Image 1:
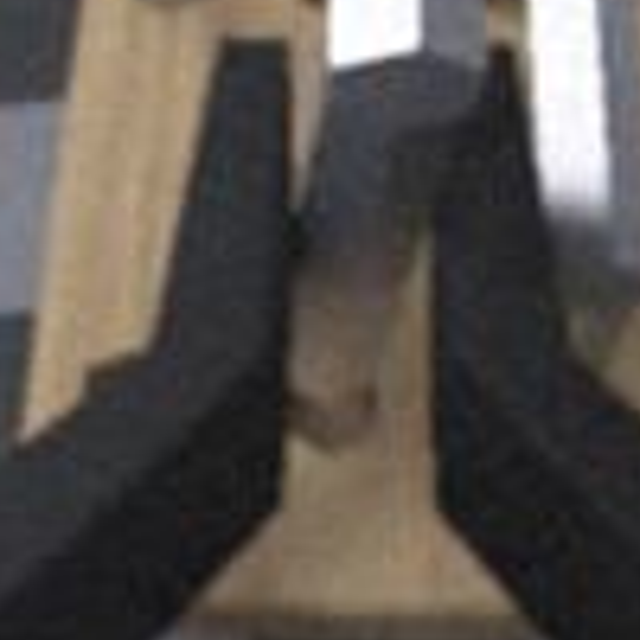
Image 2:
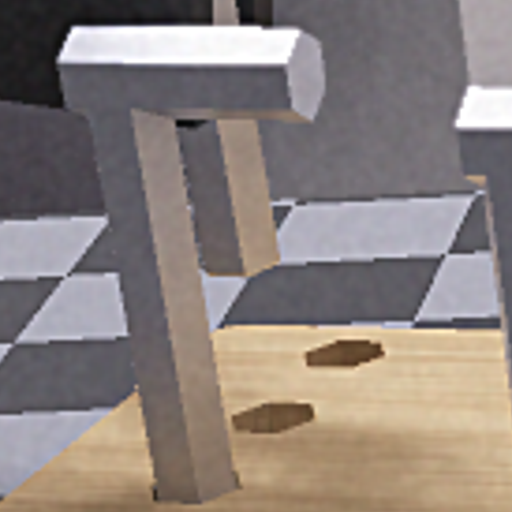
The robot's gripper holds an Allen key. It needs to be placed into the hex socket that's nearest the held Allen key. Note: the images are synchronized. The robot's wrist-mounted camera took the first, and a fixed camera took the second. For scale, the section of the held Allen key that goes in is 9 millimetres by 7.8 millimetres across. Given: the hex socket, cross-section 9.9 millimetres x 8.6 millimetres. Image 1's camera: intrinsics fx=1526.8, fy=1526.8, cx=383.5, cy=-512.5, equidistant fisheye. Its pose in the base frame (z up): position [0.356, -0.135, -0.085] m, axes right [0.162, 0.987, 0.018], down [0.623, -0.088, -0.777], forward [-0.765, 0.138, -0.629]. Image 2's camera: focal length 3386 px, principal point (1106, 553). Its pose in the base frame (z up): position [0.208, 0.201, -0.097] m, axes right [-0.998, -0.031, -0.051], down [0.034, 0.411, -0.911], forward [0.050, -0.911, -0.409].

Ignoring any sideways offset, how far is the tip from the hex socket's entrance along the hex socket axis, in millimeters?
17 mm
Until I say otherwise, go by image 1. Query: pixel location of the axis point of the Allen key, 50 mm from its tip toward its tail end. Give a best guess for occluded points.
(396, 56)
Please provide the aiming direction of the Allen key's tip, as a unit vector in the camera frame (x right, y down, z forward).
[-0.10, 0.79, 0.61]
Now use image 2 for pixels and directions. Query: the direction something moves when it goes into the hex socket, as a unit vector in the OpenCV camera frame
[0.05, 0.91, 0.41]
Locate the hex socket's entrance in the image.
(273, 417)
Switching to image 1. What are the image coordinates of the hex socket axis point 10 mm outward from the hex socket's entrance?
(328, 376)
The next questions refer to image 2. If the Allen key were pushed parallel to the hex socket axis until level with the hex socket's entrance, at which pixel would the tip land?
(266, 417)
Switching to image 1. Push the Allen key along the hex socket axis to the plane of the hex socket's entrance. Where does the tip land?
(330, 414)
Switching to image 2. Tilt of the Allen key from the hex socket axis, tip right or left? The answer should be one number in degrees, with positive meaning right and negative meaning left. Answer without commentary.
+1
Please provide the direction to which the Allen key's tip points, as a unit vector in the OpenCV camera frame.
[0.04, 0.87, 0.49]
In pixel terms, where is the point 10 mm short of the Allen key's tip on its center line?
(225, 174)
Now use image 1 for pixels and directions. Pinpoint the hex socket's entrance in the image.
(330, 407)
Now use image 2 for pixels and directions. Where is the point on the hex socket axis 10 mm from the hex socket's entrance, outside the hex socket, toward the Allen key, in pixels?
(259, 329)
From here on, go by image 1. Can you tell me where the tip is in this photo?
(328, 358)
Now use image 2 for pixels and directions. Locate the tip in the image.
(241, 263)
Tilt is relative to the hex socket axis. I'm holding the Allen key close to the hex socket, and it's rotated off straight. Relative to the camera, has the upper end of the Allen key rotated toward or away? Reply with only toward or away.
toward
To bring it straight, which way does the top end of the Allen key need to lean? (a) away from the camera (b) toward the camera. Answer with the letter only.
a
